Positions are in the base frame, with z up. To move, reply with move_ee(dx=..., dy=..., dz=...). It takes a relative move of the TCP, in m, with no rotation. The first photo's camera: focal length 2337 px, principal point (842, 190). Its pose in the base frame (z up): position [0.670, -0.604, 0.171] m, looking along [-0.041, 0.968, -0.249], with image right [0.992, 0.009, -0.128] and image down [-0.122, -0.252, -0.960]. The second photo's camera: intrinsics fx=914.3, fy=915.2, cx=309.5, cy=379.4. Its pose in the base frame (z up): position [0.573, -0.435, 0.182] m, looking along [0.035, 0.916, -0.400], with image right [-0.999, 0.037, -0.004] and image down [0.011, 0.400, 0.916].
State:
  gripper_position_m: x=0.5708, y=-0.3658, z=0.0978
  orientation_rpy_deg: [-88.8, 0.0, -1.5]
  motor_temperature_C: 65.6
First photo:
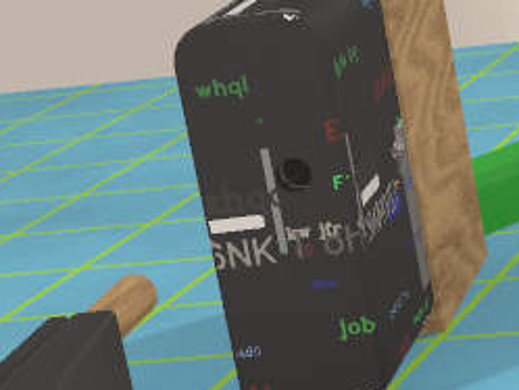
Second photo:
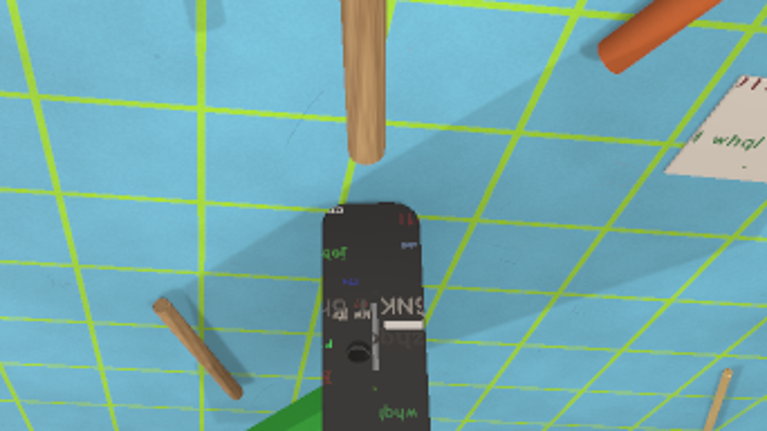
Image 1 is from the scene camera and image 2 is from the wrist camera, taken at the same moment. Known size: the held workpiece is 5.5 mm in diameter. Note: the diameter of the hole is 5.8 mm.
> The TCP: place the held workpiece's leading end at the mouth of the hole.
move_ee(dx=0.0001, dy=0.0792, dz=-0.0047)
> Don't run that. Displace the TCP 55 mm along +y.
move_ee(dx=0.0000, dy=0.0550, dz=0.0000)
